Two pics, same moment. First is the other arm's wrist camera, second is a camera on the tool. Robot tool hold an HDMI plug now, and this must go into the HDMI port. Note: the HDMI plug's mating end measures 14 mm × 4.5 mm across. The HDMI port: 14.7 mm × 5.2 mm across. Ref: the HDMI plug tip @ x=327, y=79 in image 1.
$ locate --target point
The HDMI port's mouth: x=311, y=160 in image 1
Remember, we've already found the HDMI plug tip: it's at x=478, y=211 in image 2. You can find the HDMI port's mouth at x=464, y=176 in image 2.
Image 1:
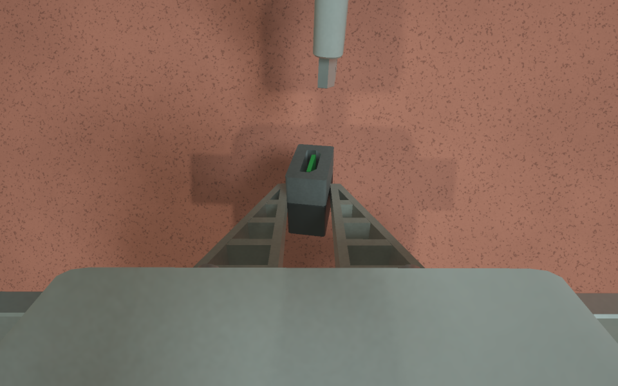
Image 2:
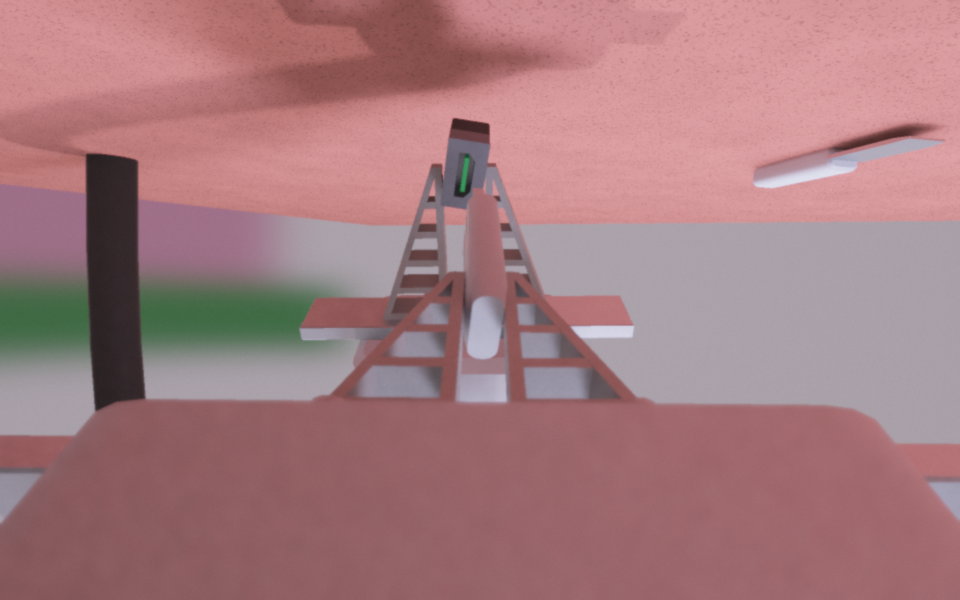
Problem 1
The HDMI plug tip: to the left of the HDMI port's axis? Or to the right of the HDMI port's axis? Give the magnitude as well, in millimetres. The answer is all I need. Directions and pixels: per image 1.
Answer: 4.9 mm right
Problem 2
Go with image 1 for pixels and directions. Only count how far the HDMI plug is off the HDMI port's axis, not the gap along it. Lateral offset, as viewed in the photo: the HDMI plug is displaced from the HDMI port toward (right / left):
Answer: Right
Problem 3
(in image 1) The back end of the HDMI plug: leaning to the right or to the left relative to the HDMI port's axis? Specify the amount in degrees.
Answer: 2 degrees right
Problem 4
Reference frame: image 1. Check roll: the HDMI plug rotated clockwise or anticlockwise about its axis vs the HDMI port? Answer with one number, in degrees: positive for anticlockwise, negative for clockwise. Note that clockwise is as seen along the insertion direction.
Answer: 3
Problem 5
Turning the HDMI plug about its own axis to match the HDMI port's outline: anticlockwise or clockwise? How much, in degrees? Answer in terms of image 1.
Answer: 3 degrees clockwise
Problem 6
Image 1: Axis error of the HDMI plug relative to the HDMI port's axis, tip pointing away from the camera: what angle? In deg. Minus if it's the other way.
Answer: 4
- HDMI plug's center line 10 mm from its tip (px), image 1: x=329, y=43
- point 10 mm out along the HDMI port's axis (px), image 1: x=311, y=133
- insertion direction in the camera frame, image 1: [0.01, 0.82, 0.58]
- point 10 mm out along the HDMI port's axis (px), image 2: x=463, y=187
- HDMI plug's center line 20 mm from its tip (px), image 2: x=481, y=250
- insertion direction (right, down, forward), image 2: [0.01, -0.55, 0.83]
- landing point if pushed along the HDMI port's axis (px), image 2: x=479, y=176
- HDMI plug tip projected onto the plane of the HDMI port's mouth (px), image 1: x=325, y=160
